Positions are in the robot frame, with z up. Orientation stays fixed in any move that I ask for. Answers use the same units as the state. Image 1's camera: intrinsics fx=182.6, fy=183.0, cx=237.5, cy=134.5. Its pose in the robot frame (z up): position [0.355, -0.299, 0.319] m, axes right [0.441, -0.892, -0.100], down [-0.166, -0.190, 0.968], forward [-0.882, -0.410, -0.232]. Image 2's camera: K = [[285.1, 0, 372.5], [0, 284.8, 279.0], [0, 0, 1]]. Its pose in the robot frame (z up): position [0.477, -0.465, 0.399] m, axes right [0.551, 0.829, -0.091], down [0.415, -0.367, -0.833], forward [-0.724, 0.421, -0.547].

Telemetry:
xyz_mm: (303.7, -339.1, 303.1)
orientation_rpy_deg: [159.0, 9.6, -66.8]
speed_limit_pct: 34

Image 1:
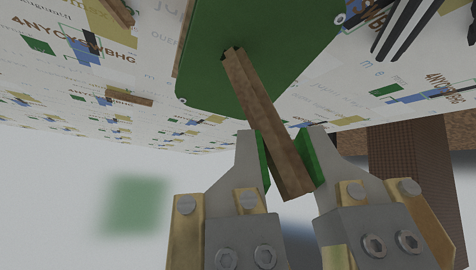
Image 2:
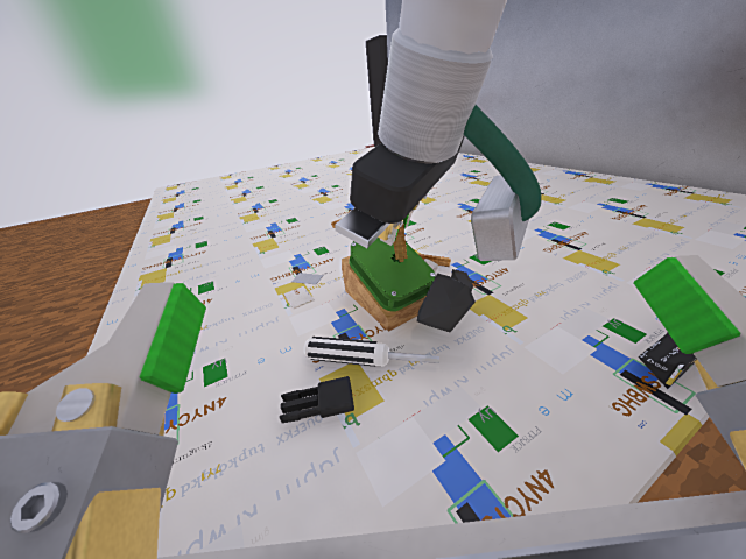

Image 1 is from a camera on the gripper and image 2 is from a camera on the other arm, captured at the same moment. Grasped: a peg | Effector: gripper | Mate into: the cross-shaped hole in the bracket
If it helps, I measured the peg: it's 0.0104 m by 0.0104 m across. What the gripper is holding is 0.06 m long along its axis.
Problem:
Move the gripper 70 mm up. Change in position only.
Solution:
(0.0, 0.0, 70.0)
